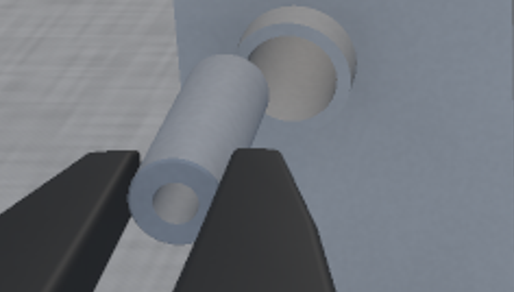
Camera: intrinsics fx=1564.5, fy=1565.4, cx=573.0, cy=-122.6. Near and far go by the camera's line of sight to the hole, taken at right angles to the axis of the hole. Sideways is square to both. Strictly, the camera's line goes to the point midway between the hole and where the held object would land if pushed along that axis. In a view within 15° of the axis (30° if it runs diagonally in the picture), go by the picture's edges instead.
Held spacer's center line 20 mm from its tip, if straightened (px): [178, 196]
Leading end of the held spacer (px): [227, 92]
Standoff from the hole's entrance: 3.1 mm
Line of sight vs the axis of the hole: 27 degrees
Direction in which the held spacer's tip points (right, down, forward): [-0.01, -0.30, 0.95]

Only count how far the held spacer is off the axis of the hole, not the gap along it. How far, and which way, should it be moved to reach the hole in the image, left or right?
5.1 mm right
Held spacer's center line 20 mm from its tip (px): [180, 193]
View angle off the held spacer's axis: 28 degrees
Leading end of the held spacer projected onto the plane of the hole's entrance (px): [233, 78]

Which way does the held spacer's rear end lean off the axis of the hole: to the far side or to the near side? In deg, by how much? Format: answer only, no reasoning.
Near side, 1 degree
